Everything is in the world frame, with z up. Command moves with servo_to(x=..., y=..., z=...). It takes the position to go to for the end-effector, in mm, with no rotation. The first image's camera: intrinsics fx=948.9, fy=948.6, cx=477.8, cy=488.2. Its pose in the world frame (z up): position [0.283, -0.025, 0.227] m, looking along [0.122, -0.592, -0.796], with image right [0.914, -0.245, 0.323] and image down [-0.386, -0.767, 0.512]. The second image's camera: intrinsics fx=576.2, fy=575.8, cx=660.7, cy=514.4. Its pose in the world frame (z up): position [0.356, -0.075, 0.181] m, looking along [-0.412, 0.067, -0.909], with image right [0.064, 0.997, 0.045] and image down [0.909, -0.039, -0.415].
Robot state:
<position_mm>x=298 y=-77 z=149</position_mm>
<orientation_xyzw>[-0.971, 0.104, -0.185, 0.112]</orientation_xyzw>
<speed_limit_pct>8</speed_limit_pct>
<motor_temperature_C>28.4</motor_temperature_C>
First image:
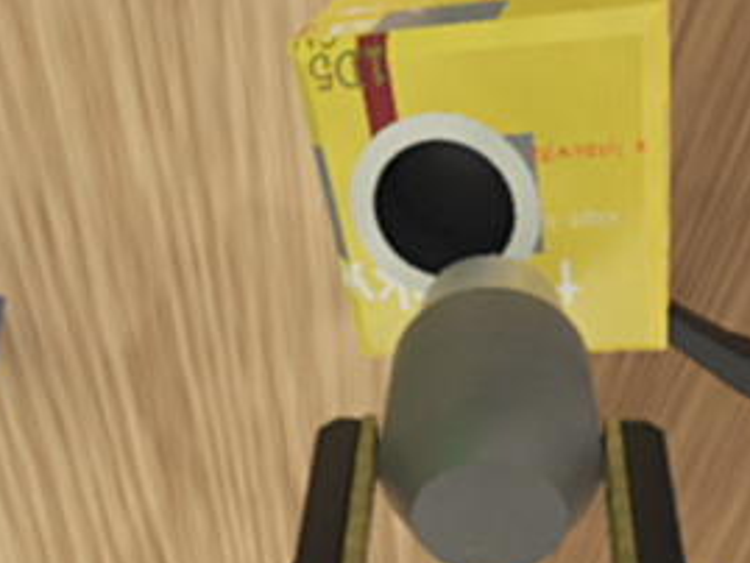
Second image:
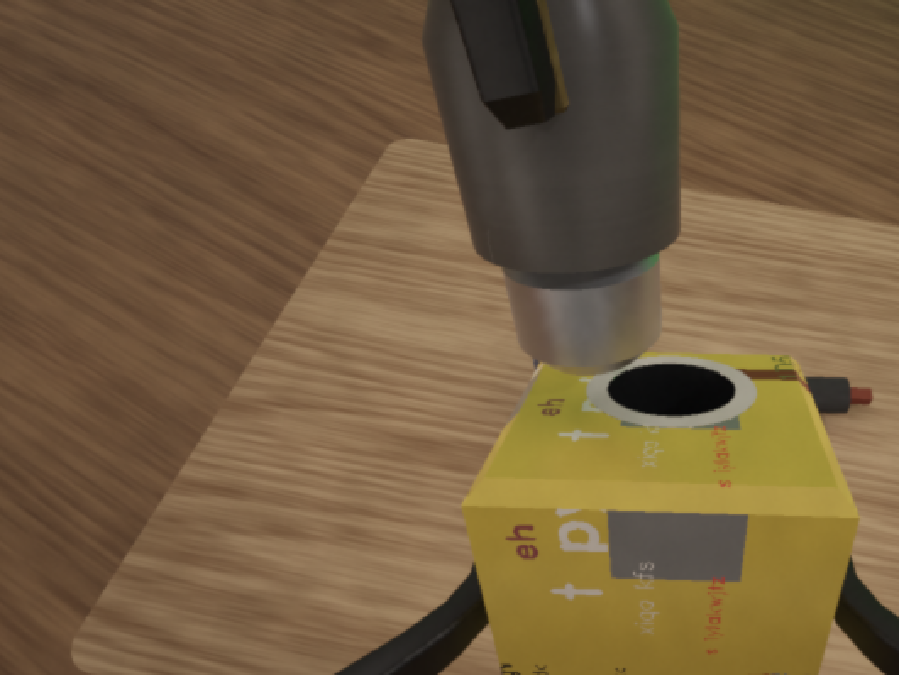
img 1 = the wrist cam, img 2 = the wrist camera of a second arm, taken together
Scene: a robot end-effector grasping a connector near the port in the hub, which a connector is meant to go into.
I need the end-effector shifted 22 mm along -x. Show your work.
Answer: Now at x=298 y=-77 z=149
Move by x=-22 y=0 z=0
x: 298 - 22 = 276
y: -77 + 0 = -77
z: 149 + 0 = 149
So: servo_to(x=276, y=-77, z=149)
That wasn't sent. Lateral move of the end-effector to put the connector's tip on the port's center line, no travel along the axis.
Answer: servo_to(x=294, y=-67, z=147)
